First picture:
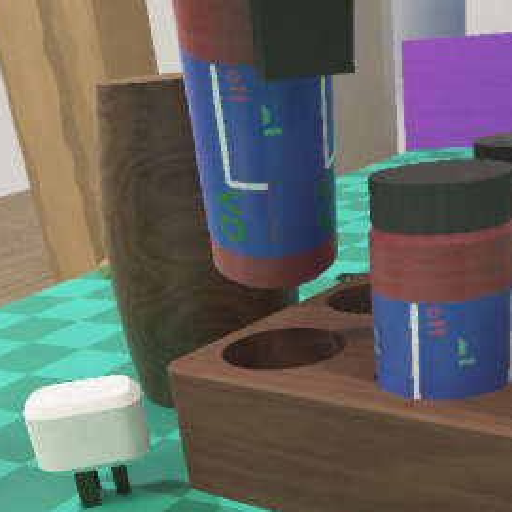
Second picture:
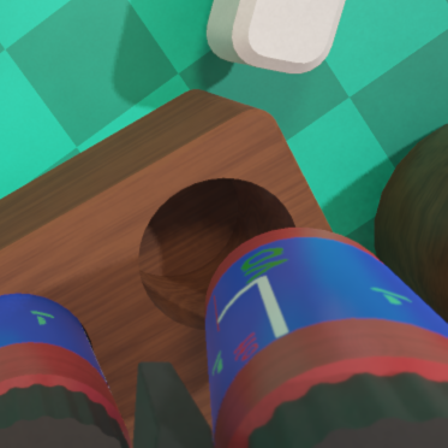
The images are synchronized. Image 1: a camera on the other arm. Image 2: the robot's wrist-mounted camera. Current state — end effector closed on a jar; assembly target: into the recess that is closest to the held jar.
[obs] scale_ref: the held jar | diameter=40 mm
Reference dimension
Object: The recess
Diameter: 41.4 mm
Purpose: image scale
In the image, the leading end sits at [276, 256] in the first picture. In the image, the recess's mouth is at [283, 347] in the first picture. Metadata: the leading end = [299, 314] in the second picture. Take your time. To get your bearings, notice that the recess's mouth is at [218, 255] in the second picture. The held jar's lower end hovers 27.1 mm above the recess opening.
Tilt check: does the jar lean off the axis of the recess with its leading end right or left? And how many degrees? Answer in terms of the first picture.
1° left
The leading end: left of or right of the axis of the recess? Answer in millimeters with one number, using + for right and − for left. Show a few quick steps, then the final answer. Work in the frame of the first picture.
Leading end at [276, 256], recess at [283, 347]
Gap along the axis ≈ 27.1 mm
Pushed straight in, it lands at [286, 338]
Its miss has a component of 3.2 px right
Scale that way ≈ 3.0 px/mm
Offset = 3.2 / 3.0 = 1.1 mm
Answer: +1.1
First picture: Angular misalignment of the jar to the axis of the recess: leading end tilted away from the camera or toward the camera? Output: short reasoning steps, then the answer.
If it were straight, the jar would be seen about 77° from end-on
It's seen about 58° from end-on
Its tail end leans 77 - 58 = 19° toward the camera, so its leading end points away from the camera
Answer: Away
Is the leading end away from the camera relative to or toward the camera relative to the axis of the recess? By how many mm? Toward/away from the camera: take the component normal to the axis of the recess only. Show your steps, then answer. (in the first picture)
The first picture: leading end at [276, 256], recess at [283, 347]
The second picture: leading end at [299, 314], recess at [218, 255]
Let g be the gap along the axis, d the offset away from the first picture's camera, and s the offset to the right in the first picture
s ≈ 1.1 mm
In the first picture it looks 28.6 mm out along the axis: 0.95 g + 0.32 d = 28.6
In the second picture it looks 20.6 mm out along the axis: 0.47 g + 0.81 d + 0.33 s = 20.6
Solving: g = 27.0 mm, d = 9.3 mm
Answer: 9.3 mm away
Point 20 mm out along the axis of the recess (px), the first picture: [276, 286]
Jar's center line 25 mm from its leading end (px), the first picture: [269, 182]
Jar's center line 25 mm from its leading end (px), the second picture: [318, 354]
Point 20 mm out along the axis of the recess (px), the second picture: [251, 285]
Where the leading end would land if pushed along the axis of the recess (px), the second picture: [249, 270]
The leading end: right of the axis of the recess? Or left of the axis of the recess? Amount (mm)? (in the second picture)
8.2 mm right
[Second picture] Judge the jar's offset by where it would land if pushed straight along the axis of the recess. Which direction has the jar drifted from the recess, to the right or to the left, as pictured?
It has drifted to the right.
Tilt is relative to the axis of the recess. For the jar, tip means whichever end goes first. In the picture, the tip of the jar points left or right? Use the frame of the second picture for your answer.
right
